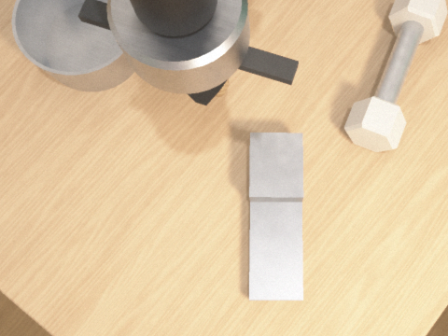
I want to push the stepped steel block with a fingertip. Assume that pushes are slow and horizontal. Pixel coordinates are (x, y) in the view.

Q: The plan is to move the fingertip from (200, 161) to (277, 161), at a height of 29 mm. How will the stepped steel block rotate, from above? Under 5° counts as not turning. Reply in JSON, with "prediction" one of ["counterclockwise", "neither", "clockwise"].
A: {"prediction": "clockwise"}
